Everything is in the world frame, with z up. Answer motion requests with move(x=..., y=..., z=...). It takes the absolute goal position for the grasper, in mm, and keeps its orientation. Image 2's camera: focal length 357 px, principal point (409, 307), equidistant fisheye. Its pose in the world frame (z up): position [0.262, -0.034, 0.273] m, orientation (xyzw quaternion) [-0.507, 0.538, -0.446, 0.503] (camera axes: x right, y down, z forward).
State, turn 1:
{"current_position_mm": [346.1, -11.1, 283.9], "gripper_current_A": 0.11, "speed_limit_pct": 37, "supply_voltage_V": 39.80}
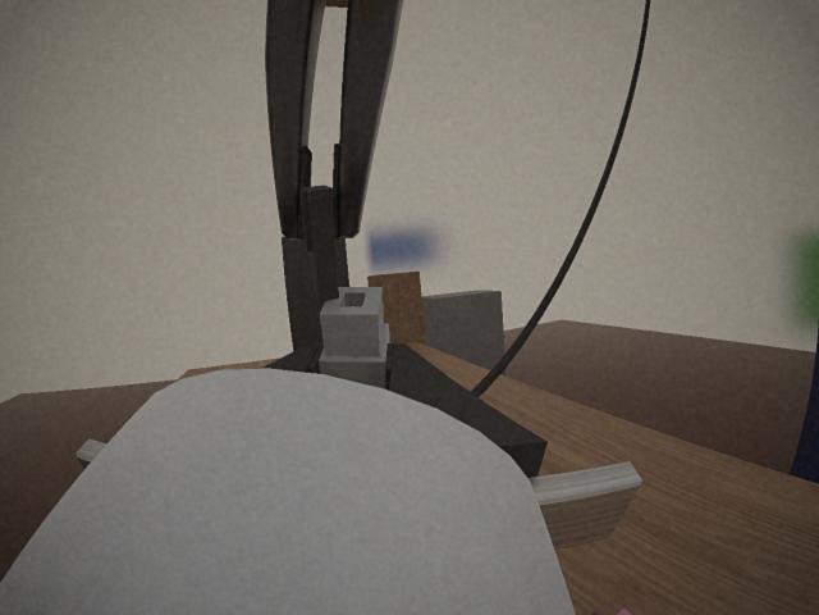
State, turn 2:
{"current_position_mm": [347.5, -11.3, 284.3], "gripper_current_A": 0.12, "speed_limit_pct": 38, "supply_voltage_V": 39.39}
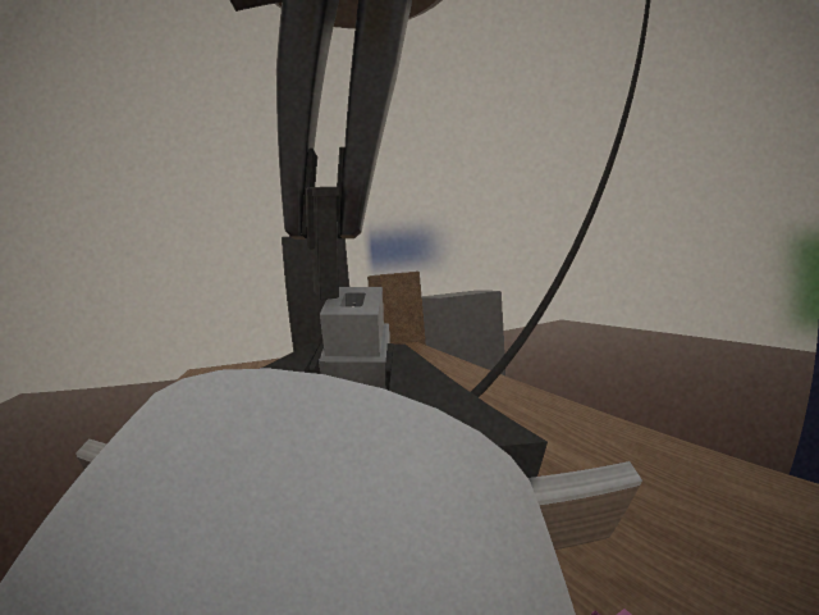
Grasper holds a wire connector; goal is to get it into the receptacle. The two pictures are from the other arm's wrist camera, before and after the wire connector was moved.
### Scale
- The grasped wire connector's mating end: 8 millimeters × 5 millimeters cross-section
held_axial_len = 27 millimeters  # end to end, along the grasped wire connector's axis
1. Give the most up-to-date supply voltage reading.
39.39 V
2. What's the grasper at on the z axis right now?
284.3 mm
